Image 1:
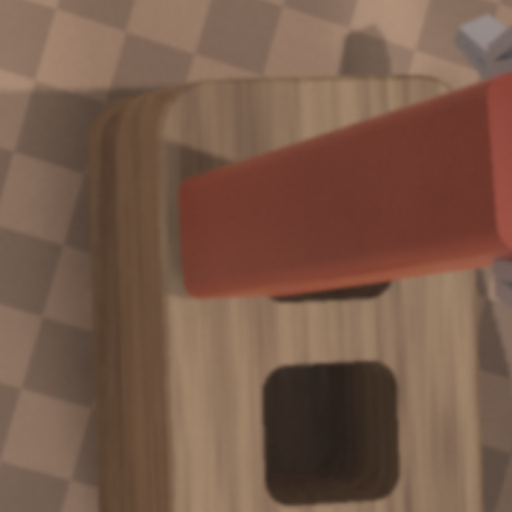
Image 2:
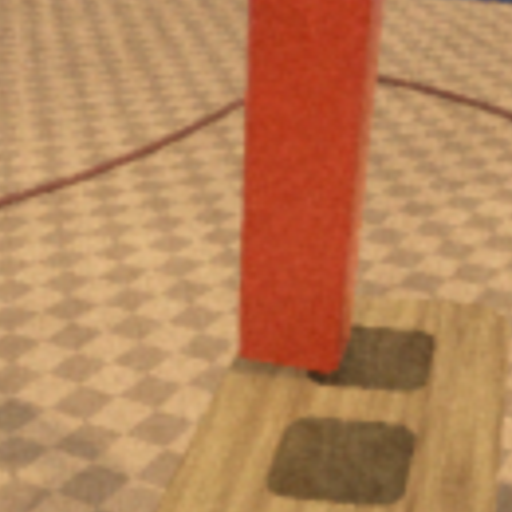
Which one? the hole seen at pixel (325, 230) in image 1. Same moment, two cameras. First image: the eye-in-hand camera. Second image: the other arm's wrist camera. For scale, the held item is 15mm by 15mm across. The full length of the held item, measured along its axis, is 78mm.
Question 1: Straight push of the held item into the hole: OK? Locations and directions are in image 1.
Not yet. Swing the held item's rear end 6° toward the bottom of the picture and 5° nearer to the camera, pivoting on its tip. Move the held item 1.5 mm toward the top of the picture and 11.7 mm further from the camera. Then slide it straight in.

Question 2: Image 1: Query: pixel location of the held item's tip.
[238, 236]

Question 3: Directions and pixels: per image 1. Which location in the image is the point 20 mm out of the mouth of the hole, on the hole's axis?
[380, 233]

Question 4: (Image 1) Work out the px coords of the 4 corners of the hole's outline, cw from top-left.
[254, 161], [390, 157], [394, 298], [259, 304]

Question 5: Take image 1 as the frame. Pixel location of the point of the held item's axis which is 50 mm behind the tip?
[421, 194]

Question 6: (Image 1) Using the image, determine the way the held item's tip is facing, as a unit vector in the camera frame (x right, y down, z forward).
[-0.29, 0.09, 0.95]

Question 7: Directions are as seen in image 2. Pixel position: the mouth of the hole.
[372, 356]

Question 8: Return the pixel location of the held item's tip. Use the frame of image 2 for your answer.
[295, 343]

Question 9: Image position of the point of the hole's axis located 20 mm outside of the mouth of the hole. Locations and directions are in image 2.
[372, 231]

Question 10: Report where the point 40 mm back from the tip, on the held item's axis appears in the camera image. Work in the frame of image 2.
[314, 59]

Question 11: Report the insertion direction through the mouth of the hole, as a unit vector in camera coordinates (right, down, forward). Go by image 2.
[0.02, 0.78, 0.62]

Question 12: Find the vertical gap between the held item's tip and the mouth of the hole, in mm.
1.5 mm

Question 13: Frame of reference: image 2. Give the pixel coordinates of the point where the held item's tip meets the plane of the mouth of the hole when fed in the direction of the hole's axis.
[296, 352]

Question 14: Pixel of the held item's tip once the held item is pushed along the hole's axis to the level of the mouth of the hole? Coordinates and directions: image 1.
[234, 236]
